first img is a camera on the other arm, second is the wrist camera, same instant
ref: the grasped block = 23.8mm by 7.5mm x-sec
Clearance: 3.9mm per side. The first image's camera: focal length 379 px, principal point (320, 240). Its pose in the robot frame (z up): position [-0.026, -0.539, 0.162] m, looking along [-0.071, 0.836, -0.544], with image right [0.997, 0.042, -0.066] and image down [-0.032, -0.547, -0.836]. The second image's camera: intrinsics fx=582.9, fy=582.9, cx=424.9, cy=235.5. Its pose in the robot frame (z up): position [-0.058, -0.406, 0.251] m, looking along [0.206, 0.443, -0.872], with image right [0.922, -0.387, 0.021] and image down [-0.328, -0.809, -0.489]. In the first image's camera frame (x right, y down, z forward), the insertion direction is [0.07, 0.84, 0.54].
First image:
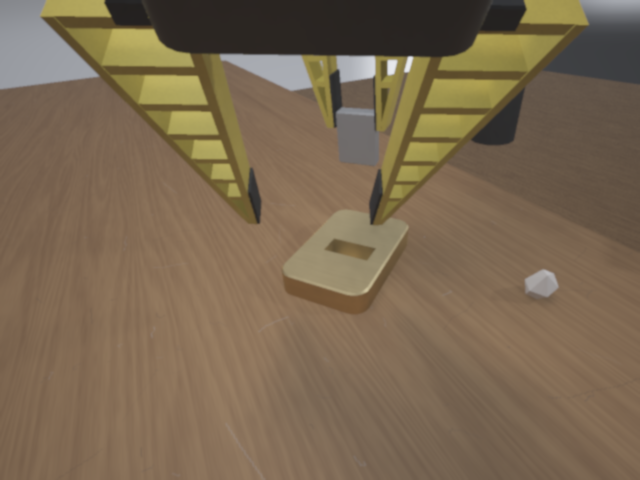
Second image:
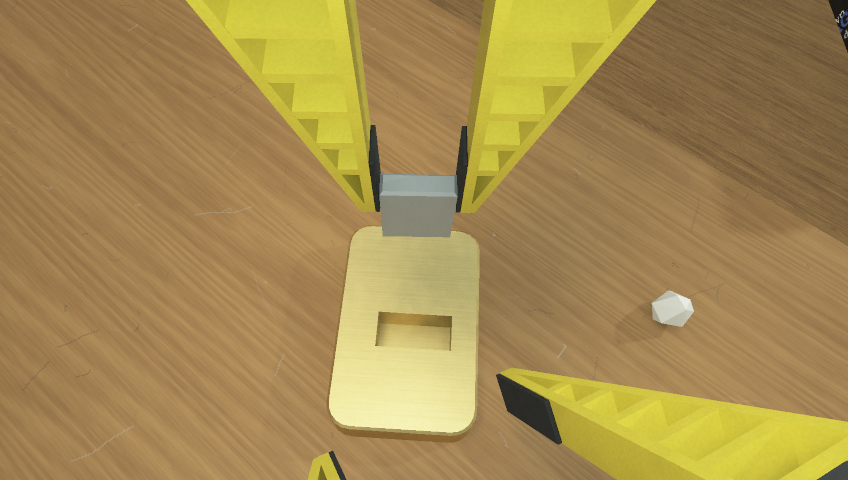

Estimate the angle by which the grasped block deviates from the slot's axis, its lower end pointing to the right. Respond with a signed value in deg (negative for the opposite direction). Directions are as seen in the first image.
1

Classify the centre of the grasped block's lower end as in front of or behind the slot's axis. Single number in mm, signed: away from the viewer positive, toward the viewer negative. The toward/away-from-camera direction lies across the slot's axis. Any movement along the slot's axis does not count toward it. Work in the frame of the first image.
17.2

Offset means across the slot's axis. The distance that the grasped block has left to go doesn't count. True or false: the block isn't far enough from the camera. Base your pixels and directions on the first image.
False

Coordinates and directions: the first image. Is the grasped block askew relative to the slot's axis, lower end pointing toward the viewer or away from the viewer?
away

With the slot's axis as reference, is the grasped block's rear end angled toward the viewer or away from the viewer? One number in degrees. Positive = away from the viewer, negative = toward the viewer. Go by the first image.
-6

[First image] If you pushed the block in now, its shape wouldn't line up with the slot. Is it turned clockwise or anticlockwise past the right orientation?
It's turned anticlockwise past it.

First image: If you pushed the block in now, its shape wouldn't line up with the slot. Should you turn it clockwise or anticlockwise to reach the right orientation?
Turn it clockwise.

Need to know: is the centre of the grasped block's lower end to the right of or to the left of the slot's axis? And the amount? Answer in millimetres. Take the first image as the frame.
7.1 mm right

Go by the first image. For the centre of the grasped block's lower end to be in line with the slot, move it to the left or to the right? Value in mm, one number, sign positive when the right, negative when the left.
-7.1
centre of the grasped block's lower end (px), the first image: (359, 162)
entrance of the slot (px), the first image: (349, 249)
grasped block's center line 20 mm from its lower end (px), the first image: (358, 132)
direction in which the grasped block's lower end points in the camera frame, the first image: [0.10, 0.78, 0.62]
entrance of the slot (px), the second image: (414, 330)
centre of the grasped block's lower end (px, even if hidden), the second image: (416, 228)
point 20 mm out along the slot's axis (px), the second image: (414, 313)
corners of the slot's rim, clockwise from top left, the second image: (378, 311), (452, 316), (450, 350), (375, 345)
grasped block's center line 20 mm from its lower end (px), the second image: (417, 203)
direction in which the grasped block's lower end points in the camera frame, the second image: [-0.03, 0.40, 0.92]
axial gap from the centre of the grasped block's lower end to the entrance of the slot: 54.8 mm
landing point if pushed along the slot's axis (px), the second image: (415, 290)
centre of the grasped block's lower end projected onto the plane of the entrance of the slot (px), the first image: (359, 235)
